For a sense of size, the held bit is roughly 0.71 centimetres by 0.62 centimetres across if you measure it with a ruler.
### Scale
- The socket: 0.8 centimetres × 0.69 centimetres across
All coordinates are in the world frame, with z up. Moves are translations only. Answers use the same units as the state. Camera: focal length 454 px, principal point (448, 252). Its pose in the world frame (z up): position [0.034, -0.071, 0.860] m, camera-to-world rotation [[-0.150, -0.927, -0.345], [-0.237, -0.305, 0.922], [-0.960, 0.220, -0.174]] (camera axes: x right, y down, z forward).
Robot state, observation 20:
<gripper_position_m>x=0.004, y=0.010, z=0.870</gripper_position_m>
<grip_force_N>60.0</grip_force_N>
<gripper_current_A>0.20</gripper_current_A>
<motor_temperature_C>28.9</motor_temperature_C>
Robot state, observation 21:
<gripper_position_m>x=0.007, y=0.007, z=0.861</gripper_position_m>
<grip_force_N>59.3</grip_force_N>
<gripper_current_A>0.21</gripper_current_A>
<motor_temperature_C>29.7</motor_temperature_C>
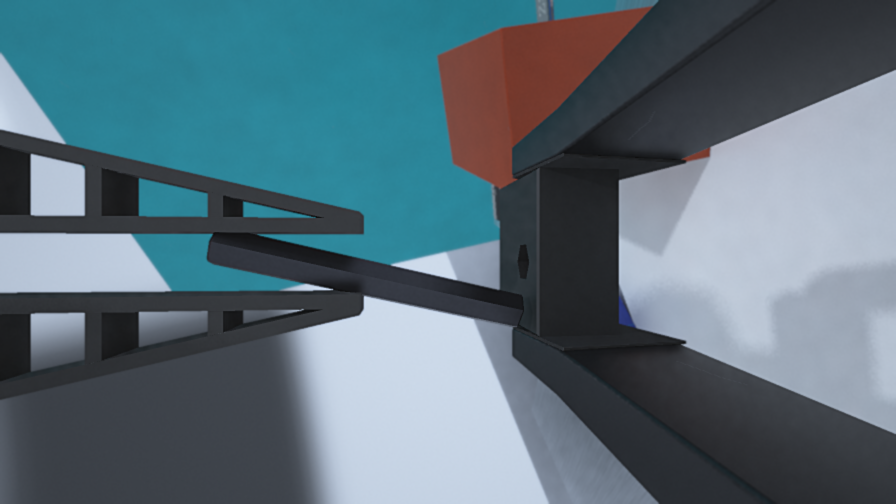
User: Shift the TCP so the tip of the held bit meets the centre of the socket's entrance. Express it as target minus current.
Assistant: x=0.007, y=0.006, z=-0.004
